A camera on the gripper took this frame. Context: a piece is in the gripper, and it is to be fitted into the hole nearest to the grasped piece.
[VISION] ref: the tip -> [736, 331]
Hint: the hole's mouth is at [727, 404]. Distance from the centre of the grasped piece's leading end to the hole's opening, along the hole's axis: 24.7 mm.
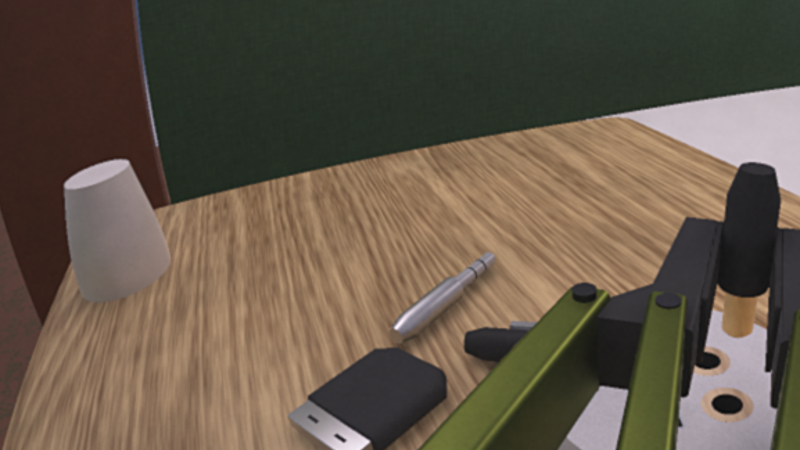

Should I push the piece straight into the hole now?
Yes. It's lined up and straight, so guide it straight in.
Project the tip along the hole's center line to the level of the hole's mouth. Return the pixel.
[727, 404]
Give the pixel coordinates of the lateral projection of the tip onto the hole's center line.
[736, 331]
